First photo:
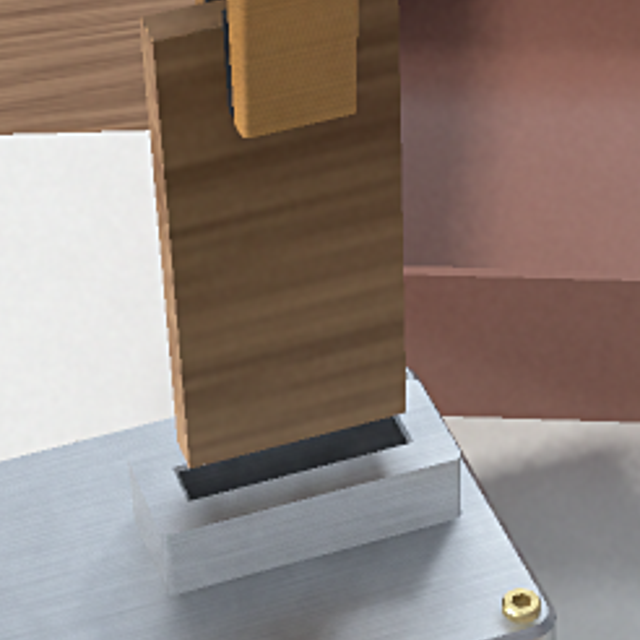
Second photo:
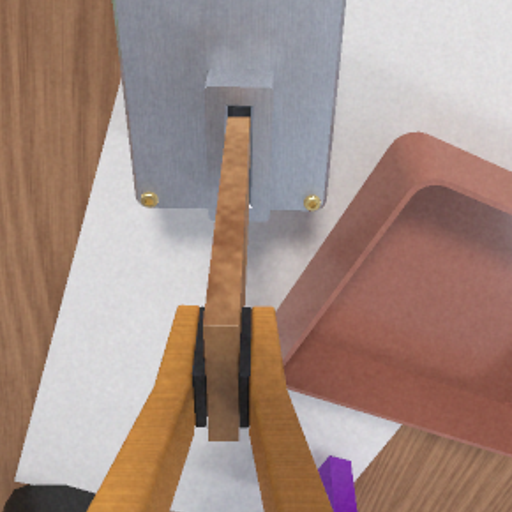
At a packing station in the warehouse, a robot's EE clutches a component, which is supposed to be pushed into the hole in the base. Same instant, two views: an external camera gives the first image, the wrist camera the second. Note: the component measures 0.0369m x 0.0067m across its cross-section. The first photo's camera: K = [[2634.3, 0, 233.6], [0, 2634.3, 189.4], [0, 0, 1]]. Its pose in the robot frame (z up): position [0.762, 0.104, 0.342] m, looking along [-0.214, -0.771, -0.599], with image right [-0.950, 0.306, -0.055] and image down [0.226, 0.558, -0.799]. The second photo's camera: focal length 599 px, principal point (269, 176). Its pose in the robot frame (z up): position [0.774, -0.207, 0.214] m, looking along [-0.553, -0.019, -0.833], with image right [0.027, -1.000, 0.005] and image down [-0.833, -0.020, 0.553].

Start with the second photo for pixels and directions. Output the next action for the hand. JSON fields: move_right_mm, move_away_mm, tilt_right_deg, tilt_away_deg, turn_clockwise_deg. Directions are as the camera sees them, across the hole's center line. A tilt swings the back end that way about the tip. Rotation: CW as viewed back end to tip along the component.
{"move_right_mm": -0.1, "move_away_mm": -0.1, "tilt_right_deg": 0, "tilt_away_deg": 0, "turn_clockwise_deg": 0}
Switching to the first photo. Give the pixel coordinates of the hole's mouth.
(293, 454)
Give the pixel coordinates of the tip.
(292, 428)
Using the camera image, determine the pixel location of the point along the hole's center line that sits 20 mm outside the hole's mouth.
(288, 361)
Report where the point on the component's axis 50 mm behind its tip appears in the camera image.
(279, 182)
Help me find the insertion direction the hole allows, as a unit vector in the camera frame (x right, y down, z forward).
[0.05, 0.80, 0.60]
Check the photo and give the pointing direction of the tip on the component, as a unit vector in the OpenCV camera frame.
[0.05, 0.80, 0.60]
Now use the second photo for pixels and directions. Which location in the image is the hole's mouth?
(239, 158)
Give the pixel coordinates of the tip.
(238, 168)
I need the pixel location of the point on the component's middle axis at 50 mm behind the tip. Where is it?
(230, 277)
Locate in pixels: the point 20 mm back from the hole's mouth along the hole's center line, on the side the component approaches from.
(236, 194)
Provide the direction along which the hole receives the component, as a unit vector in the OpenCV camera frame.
[-0.01, -0.55, 0.83]
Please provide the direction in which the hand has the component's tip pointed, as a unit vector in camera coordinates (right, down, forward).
[0.00, -0.55, 0.83]
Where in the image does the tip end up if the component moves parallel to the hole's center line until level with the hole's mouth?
(239, 159)
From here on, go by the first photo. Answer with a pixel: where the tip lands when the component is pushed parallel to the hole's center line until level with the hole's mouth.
(293, 454)
